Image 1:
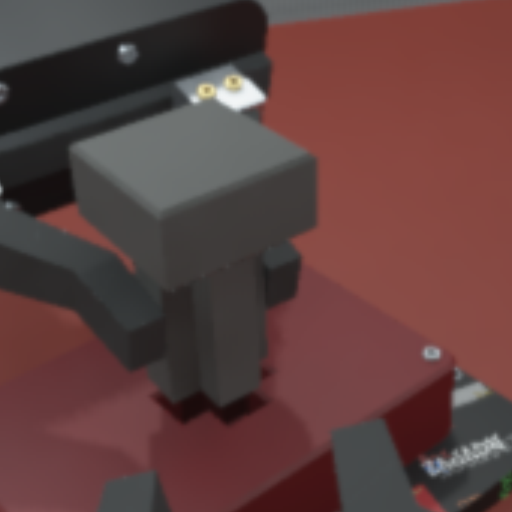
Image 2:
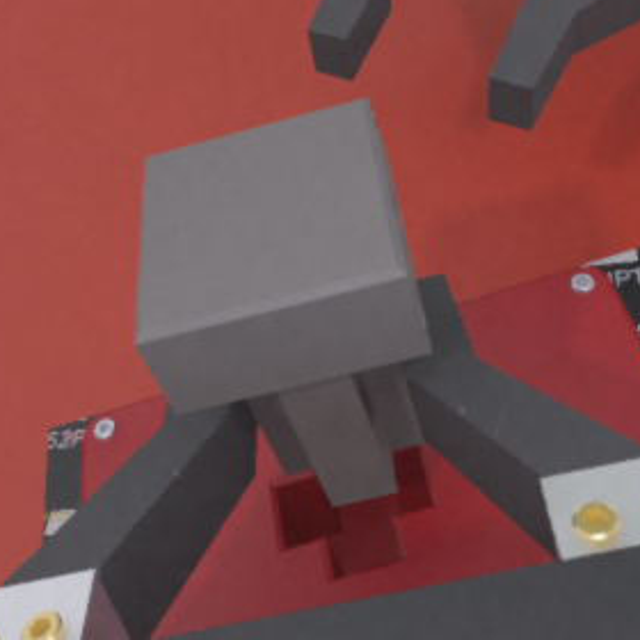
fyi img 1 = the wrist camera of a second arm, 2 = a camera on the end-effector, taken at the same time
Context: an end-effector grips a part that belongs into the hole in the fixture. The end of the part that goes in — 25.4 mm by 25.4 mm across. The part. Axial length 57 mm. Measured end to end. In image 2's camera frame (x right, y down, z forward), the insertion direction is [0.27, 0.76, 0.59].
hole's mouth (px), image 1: (213, 383)
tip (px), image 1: (208, 371)
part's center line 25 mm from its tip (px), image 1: (200, 280)
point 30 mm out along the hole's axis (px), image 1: (204, 278)
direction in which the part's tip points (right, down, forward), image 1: [0.06, 0.85, 0.53]
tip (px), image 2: (357, 434)
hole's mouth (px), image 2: (351, 492)
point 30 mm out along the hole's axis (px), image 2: (304, 391)
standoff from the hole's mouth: 8.9 mm
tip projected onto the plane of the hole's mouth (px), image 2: (369, 462)
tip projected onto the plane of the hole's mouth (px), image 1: (211, 401)
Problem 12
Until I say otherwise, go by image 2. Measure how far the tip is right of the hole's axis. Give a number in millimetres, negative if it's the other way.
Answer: 4.9
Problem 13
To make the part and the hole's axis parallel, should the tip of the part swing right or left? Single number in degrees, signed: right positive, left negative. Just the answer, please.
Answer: 0
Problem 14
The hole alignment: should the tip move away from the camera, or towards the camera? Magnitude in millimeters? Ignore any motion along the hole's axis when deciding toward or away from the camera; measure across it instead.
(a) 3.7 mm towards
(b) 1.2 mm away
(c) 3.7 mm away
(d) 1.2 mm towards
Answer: a
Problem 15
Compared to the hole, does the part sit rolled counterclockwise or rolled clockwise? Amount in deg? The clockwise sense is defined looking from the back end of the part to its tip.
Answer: 4° clockwise
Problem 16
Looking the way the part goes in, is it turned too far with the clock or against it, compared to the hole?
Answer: With it
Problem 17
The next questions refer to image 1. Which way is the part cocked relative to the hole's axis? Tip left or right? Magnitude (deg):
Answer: 0°
